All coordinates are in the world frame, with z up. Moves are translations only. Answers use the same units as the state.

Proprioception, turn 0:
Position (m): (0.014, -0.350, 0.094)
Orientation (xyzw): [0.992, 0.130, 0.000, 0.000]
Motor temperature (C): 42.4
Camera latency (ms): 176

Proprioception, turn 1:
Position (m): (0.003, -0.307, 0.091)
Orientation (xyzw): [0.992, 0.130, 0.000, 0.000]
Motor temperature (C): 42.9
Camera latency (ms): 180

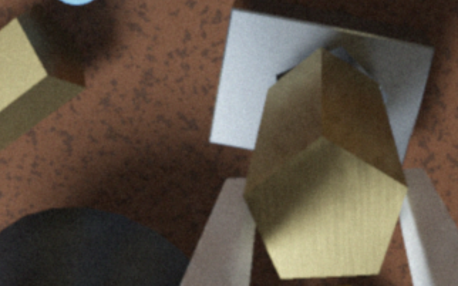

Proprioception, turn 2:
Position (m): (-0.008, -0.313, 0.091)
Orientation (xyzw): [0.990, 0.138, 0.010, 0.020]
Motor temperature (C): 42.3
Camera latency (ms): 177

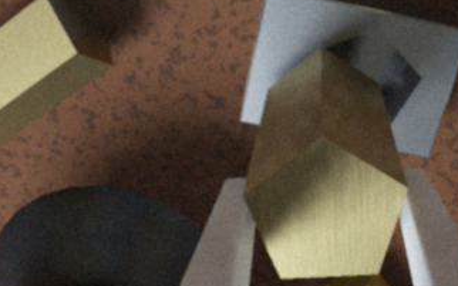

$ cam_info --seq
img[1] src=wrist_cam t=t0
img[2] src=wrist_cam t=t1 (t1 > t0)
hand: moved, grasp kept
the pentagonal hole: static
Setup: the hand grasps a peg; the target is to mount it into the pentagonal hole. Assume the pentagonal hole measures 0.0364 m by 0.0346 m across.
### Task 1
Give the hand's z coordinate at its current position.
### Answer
0.091 m
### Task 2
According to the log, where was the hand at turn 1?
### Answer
(0.003, -0.307, 0.091)
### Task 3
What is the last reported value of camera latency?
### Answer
177 ms
